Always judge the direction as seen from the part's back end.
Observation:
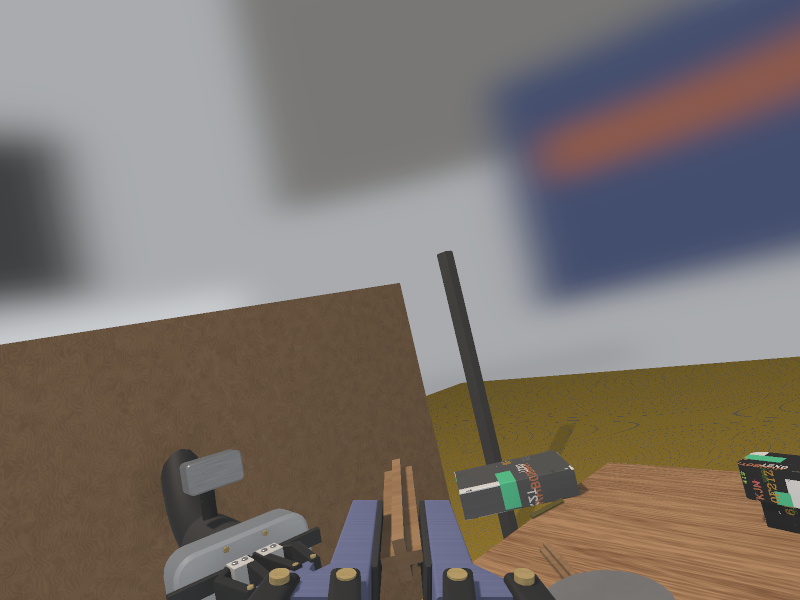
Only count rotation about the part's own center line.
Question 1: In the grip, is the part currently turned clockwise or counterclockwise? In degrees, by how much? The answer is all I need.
counterclockwise, 13°

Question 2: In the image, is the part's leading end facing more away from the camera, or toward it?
away

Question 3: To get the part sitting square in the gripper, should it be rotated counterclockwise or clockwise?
clockwise
